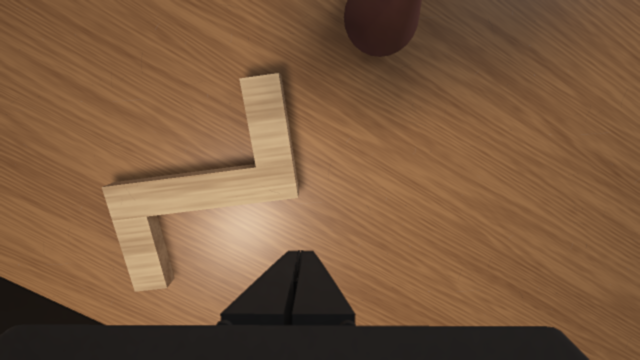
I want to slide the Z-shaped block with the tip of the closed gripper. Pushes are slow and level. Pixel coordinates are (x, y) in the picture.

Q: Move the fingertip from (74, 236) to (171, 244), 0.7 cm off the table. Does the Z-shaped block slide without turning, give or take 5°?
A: No.
